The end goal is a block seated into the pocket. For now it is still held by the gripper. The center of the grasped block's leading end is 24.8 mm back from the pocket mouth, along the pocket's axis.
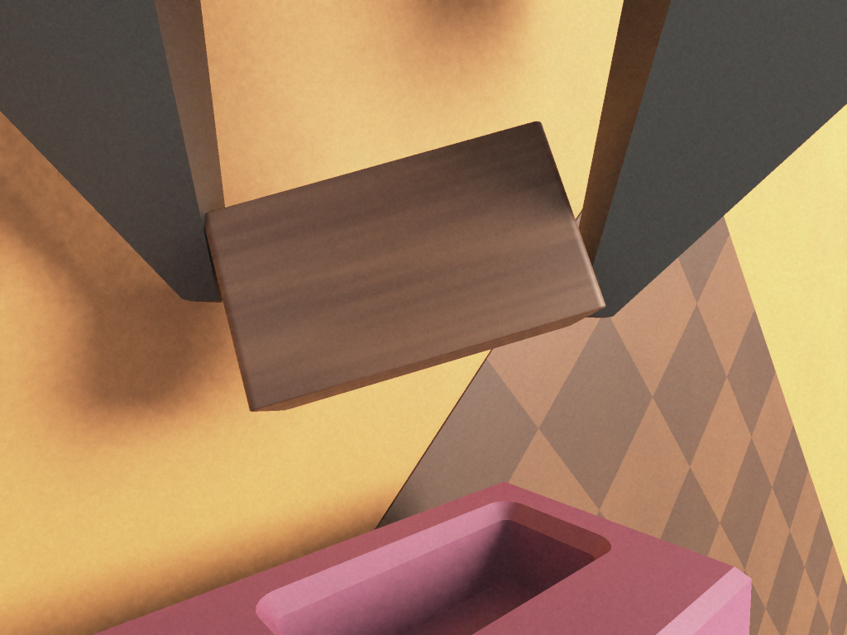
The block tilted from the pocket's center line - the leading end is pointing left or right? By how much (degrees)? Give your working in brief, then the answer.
Leading end at (429, 363)
20 mm back along its center line: (380, 196)
If it were straight, that would be at (429, 178)
The difference has a component of 51.6 px left
At about 9.01 px/mm, that's 51.6 / 9.01 = 5.7 mm
Its tail end leans asin(5.7 / 20) = 17° that way, so its leading end points right
Final answer: right, 17 degrees
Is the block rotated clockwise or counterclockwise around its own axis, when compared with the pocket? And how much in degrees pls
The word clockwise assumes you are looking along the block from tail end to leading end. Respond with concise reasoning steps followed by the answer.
Across its leading end, its midline runs from (267, 411) to (587, 316)
Matched to the pocket, that would run from (276, 399) to (533, 338)
So it's rolled about 39° clockwise
Final answer: clockwise, 39 degrees
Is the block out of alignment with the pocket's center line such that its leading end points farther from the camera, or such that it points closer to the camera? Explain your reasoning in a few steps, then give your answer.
If it were straight, the block would be seen about 81° from end-on
It's seen about 94° from end-on
Its tail end leans 94 - 81 = 13° farther from the camera, so its leading end points closer to the camera
Final answer: closer
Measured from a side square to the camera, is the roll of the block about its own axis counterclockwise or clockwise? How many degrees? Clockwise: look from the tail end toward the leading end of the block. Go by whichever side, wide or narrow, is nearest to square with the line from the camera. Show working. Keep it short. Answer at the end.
Across its leading end, its midline runs from (267, 411) to (587, 316)
Square to the camera, that would run from (269, 411) to (589, 315)
So it's rolled about 2° counterclockwise
Final answer: counterclockwise, 2 degrees
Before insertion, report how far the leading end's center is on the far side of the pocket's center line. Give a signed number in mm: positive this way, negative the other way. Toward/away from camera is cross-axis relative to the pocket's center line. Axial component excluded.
-2.0
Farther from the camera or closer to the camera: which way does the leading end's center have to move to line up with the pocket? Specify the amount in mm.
farther, 2.0 mm
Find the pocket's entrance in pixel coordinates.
(451, 570)
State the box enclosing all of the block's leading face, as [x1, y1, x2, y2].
[247, 305, 608, 412]
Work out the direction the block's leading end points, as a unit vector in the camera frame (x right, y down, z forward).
[0.28, 0.95, -0.15]
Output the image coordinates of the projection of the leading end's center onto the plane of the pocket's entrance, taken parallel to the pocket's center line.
(430, 579)
